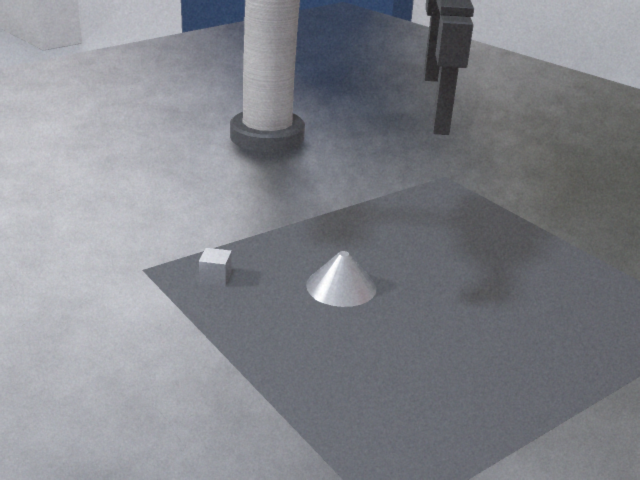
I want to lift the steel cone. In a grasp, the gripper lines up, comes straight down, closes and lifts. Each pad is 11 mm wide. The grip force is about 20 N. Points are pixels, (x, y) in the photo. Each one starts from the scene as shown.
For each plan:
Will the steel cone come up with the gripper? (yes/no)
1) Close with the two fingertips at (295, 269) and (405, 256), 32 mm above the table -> no
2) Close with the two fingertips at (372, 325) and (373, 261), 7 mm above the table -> no
